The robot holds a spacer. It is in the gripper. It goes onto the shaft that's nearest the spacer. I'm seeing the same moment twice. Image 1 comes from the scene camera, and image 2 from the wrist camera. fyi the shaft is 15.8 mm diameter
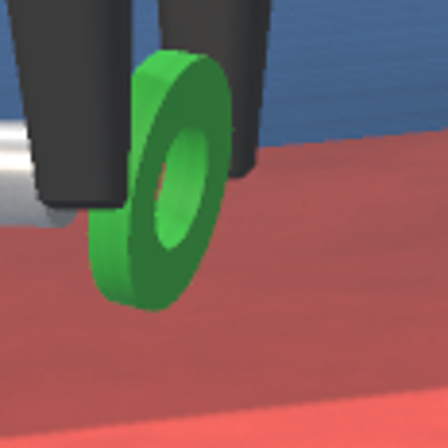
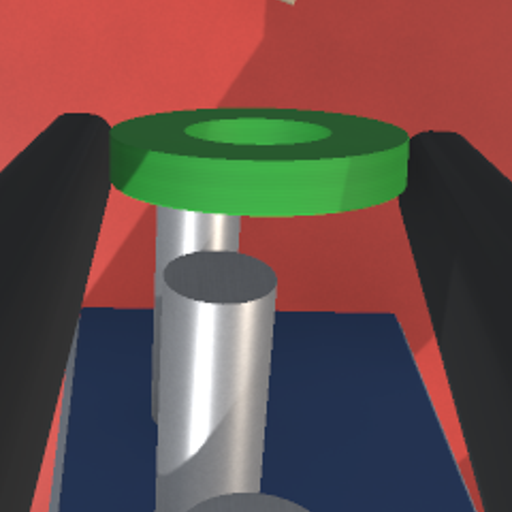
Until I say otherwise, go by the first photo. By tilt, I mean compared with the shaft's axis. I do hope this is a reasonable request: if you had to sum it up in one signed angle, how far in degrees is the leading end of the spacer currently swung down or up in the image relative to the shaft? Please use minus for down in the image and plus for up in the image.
+10.1°
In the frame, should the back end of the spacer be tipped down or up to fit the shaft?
up
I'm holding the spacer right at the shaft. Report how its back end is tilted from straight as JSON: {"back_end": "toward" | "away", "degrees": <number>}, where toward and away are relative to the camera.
{"back_end": "away", "degrees": 3.4}
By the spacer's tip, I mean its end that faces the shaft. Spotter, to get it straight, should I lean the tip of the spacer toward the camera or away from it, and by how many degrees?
Away from the camera, 3.4°
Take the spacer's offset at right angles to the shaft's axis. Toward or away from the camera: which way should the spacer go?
Away from the camera
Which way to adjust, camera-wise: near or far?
Far.
